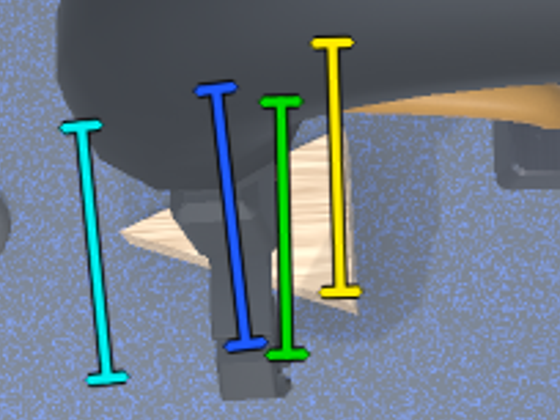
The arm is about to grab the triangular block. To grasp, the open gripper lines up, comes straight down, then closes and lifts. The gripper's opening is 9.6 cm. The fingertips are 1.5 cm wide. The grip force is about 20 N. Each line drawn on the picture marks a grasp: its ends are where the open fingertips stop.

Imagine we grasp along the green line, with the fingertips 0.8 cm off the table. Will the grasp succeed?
Yes
